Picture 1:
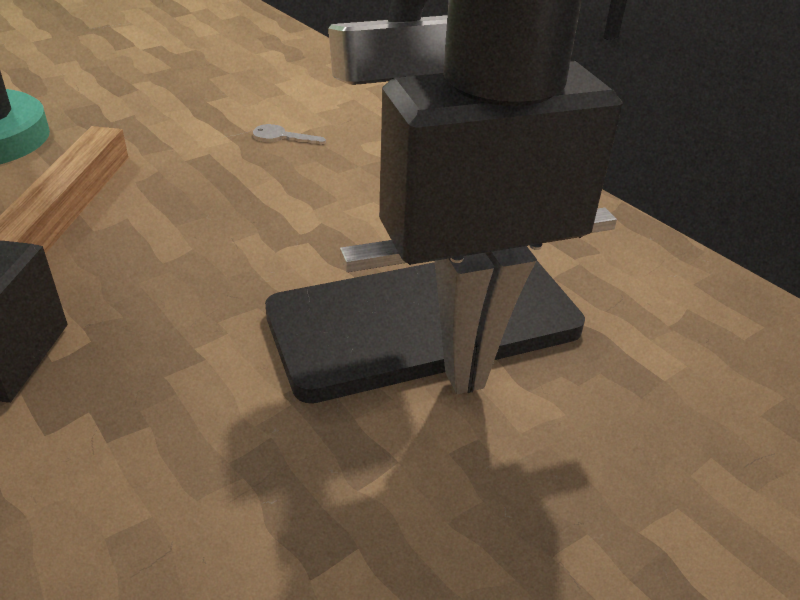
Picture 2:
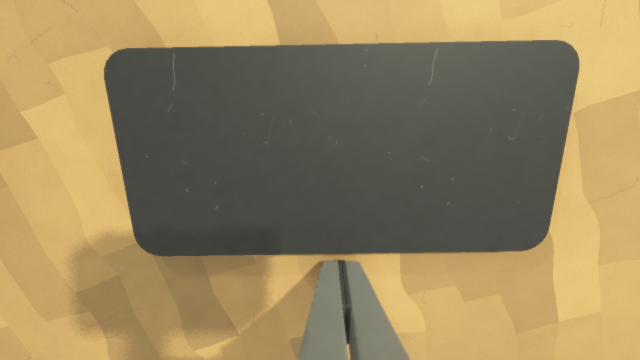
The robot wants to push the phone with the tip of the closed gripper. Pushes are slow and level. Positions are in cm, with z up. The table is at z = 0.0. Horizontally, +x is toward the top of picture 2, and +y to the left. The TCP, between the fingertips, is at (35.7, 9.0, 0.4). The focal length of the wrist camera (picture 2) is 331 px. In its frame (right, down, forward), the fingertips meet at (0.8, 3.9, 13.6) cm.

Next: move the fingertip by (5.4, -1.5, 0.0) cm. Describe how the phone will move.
It slides, and turns counterclockwise by about 15° (seen from above).
